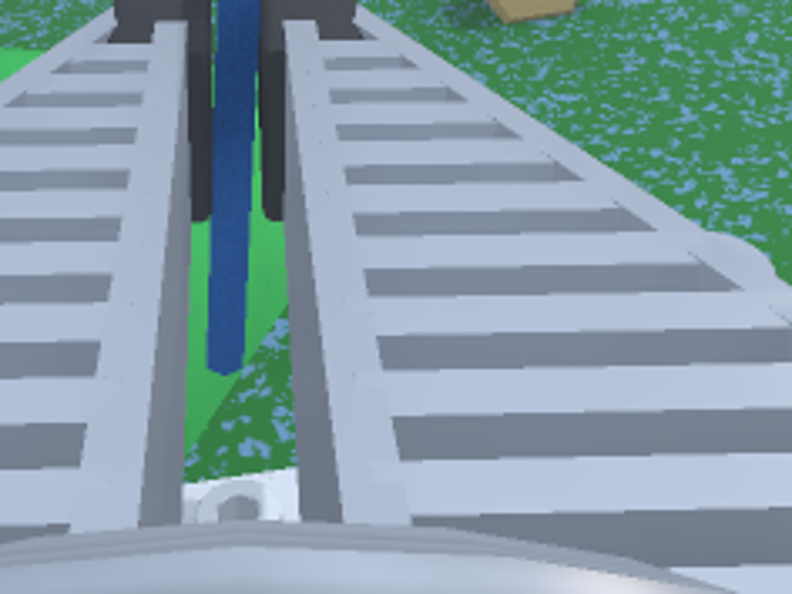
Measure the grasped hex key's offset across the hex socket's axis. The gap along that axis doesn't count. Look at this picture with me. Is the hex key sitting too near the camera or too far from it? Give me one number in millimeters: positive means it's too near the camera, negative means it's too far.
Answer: -7 mm
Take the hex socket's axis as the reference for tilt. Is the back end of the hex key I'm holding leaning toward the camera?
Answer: Yes.
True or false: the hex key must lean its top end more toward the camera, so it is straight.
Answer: False
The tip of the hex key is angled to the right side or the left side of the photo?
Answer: It is angled to the left side.
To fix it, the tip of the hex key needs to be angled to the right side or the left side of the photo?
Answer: It needs to be angled to the right side.
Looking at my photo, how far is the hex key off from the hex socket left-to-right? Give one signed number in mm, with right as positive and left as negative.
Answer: +1 mm
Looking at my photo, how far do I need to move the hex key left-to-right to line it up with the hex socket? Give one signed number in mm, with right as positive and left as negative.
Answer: -1 mm
